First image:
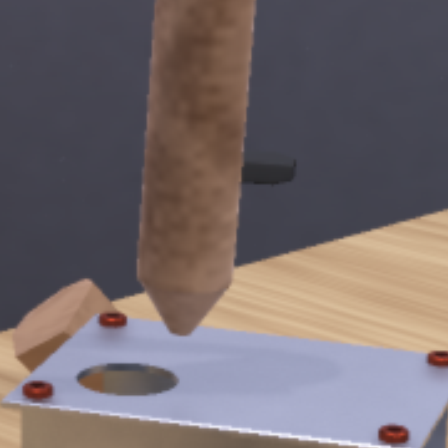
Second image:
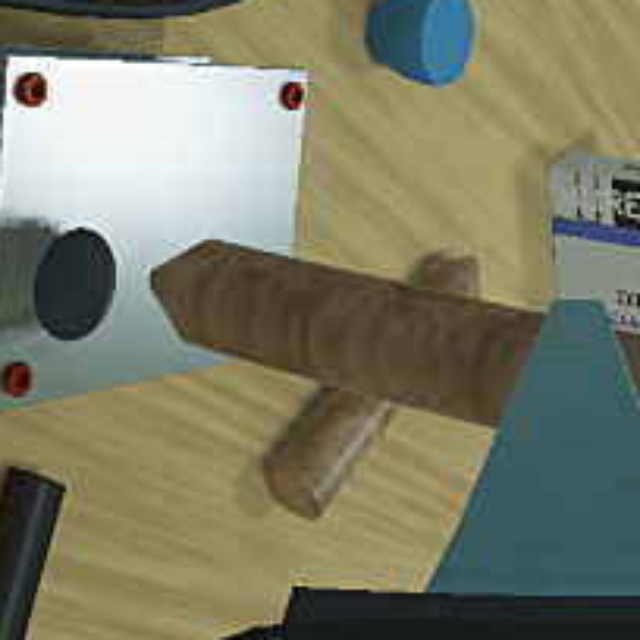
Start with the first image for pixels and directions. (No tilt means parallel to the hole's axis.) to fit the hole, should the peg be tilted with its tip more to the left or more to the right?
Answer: right
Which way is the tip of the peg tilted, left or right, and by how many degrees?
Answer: Left, 2 degrees
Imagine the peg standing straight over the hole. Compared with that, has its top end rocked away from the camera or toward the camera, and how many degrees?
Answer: Toward the camera, 2 degrees.
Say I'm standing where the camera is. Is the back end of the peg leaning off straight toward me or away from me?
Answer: Toward
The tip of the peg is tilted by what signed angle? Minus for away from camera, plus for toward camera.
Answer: -2°
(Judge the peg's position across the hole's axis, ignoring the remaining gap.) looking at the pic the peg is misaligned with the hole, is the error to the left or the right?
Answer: to the right
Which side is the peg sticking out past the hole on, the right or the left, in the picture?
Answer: right
